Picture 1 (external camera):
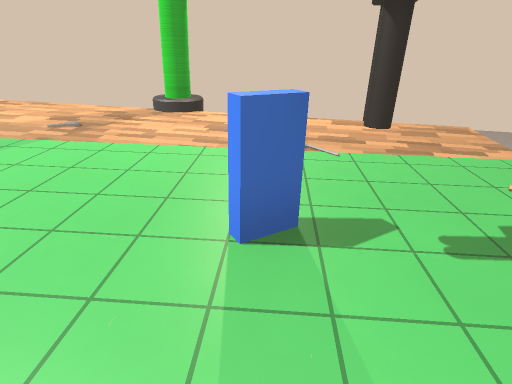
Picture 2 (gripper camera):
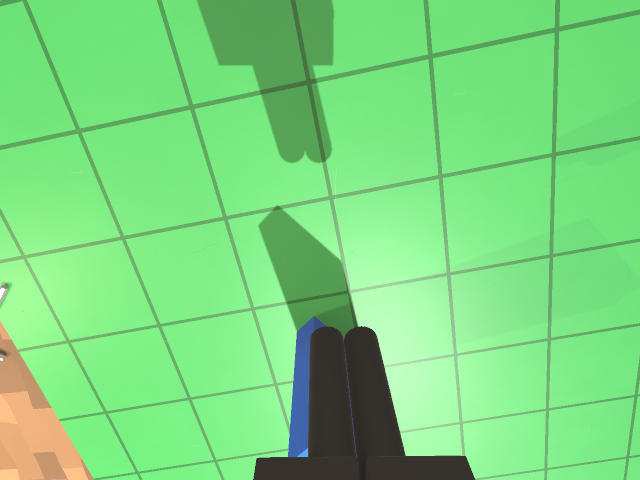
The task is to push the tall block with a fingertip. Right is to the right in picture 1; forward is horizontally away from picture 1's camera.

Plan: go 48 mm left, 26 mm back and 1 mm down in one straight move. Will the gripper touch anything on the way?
No
